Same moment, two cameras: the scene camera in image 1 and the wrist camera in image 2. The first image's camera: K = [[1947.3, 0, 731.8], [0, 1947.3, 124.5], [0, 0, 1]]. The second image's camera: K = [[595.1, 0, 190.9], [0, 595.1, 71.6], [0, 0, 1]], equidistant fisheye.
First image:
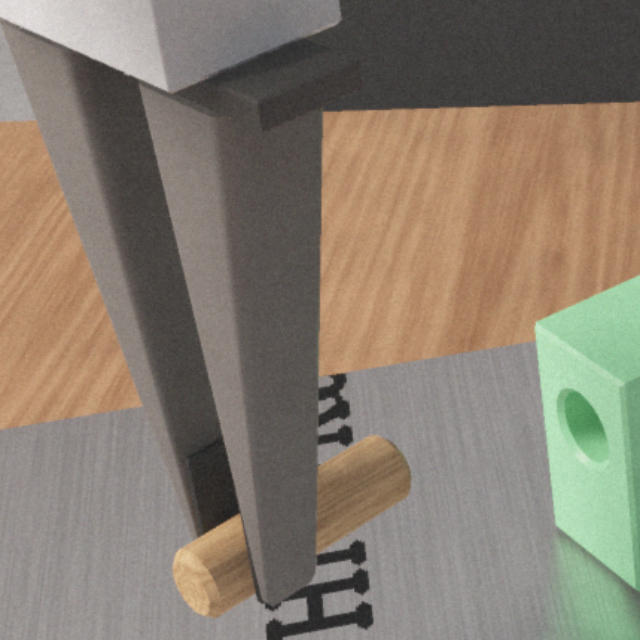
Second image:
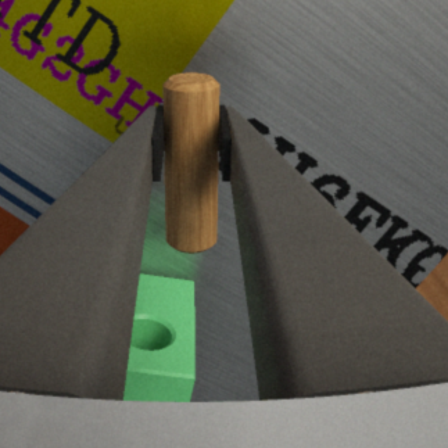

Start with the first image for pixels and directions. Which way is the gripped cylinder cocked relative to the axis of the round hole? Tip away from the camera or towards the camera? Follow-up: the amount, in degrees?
Away, 7°
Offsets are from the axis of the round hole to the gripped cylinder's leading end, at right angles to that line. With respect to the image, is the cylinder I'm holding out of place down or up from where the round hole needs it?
up
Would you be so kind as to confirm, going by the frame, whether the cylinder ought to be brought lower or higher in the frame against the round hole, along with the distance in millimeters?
Lower, 12.0 mm
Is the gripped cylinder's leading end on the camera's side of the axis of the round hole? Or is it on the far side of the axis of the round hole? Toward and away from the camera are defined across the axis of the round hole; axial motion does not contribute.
Far side
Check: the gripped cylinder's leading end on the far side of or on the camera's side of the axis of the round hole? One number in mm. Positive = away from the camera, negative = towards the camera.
1.8
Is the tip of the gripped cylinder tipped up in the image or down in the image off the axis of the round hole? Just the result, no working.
Up
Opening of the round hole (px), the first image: (582, 429)
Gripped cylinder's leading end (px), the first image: (392, 463)
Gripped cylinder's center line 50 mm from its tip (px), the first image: (205, 579)
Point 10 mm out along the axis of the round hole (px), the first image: (547, 447)
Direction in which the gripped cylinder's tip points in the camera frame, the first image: [0.66, -0.36, 0.66]
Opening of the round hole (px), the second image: (147, 331)
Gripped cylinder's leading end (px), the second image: (191, 243)
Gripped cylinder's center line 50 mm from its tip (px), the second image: (191, 90)
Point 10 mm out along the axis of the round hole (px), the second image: (150, 310)
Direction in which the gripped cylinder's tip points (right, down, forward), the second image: [0.00, 0.97, 0.24]
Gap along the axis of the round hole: 45.1 mm
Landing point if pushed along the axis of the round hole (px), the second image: (171, 349)
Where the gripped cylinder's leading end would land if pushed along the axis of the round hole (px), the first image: (557, 384)
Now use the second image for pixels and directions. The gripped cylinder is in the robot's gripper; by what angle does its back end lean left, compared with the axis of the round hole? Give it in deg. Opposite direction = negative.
9
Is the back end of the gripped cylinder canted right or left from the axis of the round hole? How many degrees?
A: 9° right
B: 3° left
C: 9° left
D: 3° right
C
